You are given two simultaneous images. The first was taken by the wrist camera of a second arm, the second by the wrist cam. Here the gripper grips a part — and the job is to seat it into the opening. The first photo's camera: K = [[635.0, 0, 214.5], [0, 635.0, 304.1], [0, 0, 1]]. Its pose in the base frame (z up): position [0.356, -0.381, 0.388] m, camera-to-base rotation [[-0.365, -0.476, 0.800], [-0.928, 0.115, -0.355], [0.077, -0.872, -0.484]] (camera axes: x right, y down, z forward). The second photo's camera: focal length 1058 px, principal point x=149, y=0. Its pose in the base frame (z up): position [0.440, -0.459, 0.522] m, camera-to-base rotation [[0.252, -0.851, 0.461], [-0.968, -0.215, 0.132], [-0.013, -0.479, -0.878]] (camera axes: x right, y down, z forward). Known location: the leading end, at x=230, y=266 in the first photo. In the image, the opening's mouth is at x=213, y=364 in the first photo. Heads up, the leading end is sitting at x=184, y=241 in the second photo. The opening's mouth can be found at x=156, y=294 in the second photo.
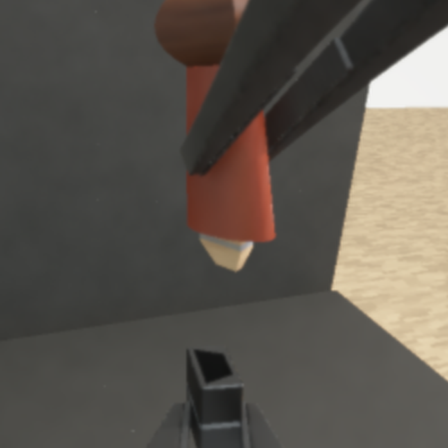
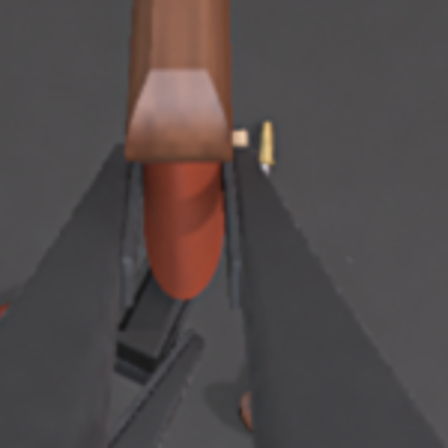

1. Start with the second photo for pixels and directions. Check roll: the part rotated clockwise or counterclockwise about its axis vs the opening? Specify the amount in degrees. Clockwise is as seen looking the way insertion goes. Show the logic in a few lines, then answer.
Across its leading end, its midline runs from x=176, y=241 to x=192, y=241
Matched to the opening, that would run from x=177, y=238 to x=191, y=244
So it's rolled about 24° counterclockwise
Answer: Counterclockwise, 24 degrees
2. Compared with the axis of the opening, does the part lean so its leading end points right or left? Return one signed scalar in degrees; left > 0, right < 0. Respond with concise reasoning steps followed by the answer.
Leading end at x=184, y=241
50 mm back along its center line: x=181, y=99
If it were straight, that would be at x=200, y=111
The difference has a component of 20.0 px left
At about 6.16 px/mm, that's 20.0 / 6.16 = 3.2 mm
Its tail end leans asin(3.2 / 50) = 4° that way, so its leading end points right
Answer: -4
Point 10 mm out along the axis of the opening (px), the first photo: x=214, y=332
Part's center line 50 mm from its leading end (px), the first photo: x=221, y=71
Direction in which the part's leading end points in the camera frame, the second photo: [0.04, 0.64, 0.77]
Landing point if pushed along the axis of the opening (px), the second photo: x=177, y=295
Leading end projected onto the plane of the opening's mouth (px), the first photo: x=227, y=361
